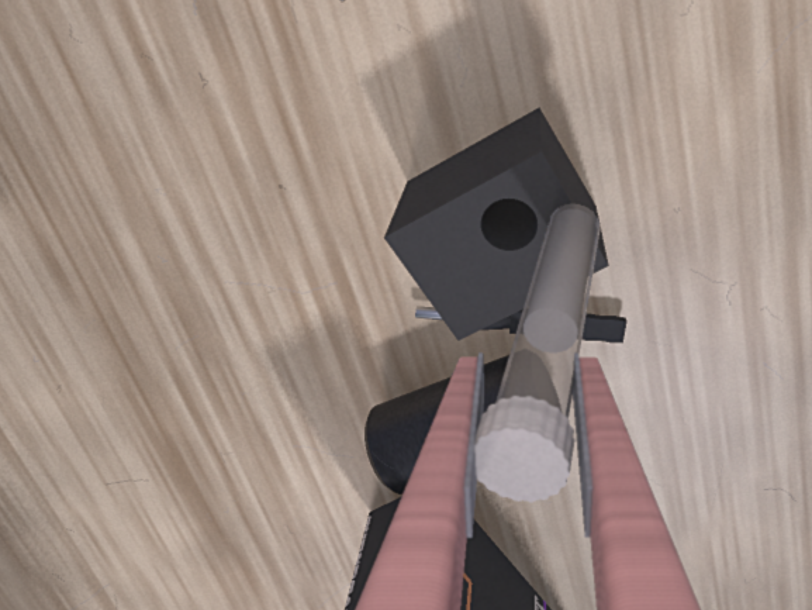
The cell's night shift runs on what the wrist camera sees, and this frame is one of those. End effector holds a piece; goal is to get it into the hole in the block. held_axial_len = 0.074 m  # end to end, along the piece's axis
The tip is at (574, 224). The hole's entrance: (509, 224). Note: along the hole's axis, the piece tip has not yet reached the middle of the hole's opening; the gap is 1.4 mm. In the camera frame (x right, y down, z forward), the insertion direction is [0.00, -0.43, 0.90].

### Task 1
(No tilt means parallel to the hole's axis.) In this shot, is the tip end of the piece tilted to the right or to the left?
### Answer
It's tilted to the right.
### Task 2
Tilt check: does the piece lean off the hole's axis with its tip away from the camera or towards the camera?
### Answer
Towards
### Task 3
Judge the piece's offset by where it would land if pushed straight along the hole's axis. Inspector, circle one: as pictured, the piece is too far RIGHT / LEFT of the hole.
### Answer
Right
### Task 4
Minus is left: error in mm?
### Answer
15.1 mm
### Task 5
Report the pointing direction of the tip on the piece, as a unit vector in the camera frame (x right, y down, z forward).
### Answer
[0.16, -0.50, 0.85]
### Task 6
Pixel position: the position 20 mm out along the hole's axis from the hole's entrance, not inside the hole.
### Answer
(506, 264)
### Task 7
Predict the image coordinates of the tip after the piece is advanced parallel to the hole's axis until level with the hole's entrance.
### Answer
(574, 222)
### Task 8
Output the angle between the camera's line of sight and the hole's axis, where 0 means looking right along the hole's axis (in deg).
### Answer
24 degrees
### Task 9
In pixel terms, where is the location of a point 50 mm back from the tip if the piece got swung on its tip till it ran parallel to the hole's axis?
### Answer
(590, 344)
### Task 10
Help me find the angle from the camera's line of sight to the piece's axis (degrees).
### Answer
29 degrees
